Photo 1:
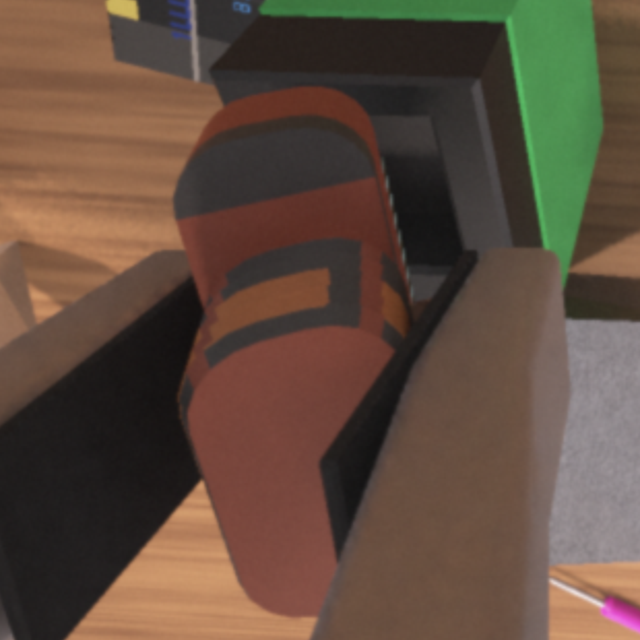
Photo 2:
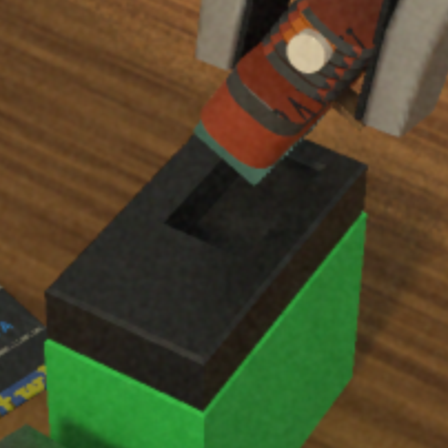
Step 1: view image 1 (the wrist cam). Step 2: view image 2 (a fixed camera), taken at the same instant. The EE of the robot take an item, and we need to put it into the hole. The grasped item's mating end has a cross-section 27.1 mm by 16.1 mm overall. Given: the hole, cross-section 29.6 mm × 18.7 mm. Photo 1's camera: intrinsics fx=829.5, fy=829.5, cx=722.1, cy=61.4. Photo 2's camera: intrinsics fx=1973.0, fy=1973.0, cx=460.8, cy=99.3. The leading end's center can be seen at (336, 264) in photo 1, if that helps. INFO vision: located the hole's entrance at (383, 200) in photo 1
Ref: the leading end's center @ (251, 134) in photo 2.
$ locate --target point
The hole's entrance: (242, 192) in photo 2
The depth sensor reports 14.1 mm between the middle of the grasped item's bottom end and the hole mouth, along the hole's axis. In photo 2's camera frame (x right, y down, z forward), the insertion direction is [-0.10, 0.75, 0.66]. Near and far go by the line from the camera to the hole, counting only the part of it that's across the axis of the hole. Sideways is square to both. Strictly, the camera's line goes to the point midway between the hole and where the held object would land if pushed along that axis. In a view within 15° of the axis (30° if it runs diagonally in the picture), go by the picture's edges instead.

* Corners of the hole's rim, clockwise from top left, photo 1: (288, 117), (427, 121), (465, 272), (344, 267)
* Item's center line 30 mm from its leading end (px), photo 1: (327, 417)
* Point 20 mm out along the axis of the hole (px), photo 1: (322, 315)
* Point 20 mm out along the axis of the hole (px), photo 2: (245, 119)
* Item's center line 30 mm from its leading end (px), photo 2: (334, 32)
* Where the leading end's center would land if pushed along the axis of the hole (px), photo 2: (249, 185)
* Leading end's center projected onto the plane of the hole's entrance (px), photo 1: (378, 186)
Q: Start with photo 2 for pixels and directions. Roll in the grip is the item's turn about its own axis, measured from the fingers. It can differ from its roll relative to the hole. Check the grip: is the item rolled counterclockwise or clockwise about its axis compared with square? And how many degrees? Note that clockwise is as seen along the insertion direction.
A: Counterclockwise, 3 deg
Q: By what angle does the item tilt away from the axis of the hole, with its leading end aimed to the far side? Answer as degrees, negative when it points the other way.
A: -3
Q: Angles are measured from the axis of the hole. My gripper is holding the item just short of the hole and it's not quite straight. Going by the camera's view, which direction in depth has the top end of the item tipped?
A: Away from the camera
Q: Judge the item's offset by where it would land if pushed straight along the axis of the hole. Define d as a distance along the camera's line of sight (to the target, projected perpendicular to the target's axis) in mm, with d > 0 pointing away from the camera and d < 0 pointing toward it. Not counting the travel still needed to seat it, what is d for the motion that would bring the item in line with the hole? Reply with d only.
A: -2.3
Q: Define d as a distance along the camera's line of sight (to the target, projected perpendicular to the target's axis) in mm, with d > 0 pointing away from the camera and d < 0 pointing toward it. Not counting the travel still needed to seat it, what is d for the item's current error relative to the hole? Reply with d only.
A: 2.3
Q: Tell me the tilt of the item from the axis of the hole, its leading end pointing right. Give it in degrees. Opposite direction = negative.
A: -30
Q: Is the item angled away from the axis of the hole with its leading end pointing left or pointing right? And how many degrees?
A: Left, 30 deg
